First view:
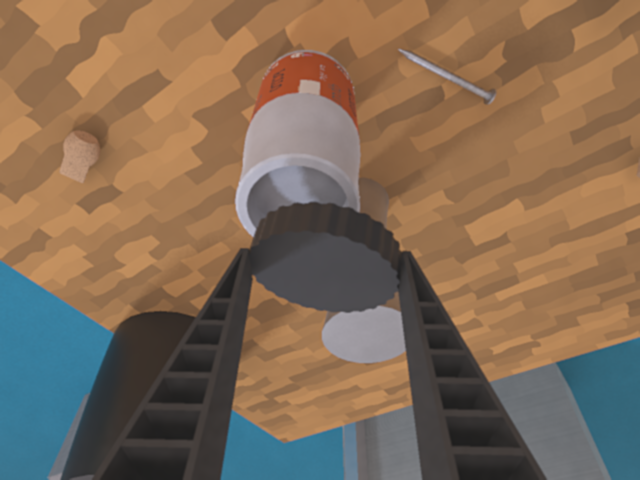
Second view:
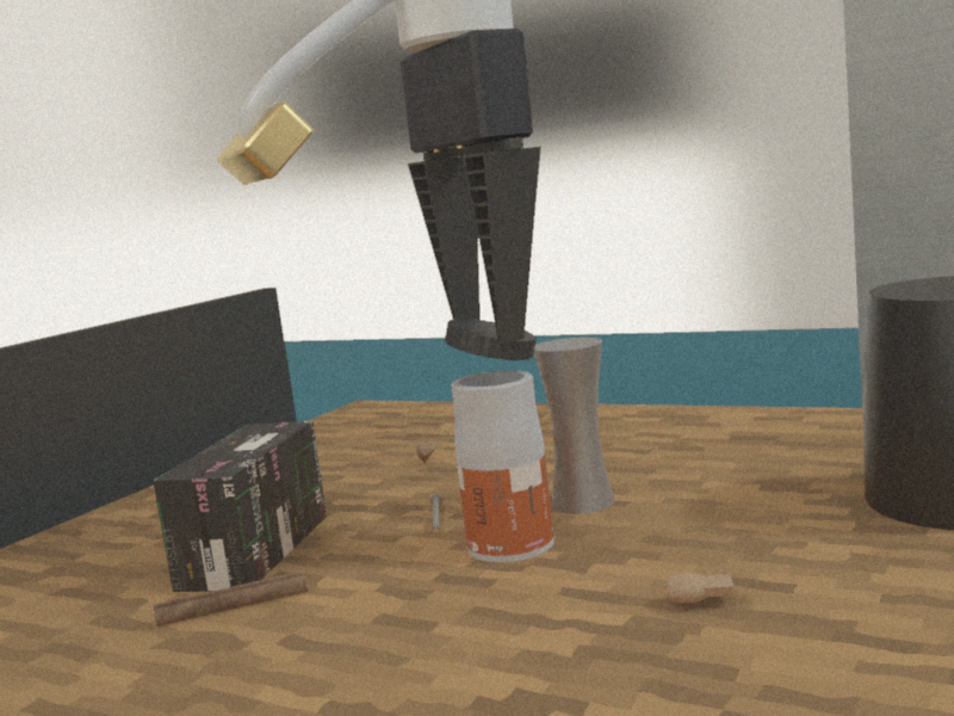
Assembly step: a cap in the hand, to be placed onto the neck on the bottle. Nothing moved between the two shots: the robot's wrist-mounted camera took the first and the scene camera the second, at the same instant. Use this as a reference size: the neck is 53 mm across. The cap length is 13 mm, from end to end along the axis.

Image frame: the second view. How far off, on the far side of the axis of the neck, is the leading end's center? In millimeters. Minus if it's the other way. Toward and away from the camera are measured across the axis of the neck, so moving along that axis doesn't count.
14.3
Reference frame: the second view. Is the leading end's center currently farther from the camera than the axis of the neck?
Yes
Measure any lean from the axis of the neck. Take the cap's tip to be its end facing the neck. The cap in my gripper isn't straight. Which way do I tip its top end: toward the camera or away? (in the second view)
Away from the camera.
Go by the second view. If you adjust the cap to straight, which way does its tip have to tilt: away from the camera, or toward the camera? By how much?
Toward the camera, 2 degrees
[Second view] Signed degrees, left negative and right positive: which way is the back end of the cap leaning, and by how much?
+17°
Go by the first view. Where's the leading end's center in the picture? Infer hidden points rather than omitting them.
(327, 249)
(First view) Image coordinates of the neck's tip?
(297, 209)
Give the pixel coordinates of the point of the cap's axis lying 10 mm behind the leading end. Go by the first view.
(323, 270)
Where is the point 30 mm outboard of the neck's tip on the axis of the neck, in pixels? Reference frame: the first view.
(293, 258)
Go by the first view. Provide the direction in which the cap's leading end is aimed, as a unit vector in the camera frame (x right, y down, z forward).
[0.17, -0.81, 0.56]
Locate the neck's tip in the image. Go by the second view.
(491, 379)
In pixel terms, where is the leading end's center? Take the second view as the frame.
(488, 348)
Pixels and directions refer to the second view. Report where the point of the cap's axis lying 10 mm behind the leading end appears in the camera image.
(491, 333)
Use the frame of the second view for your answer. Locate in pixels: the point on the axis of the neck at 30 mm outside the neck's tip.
(486, 333)
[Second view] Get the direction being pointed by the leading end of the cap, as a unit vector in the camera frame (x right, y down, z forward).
[-0.18, 0.96, 0.21]
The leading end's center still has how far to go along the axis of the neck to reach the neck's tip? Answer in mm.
17.8 mm
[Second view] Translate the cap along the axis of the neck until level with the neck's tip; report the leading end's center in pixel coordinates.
(491, 374)
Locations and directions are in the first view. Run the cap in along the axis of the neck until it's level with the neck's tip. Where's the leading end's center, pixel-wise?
(327, 222)
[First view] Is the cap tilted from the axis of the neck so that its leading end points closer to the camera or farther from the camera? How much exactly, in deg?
14° closer
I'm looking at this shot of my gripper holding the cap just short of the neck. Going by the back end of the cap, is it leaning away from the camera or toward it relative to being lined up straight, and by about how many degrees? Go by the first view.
Away from the camera, 14°
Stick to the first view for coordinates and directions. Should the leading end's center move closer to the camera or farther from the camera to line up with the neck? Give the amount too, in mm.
6.1 mm closer
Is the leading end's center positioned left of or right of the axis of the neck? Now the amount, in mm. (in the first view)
13.0 mm right
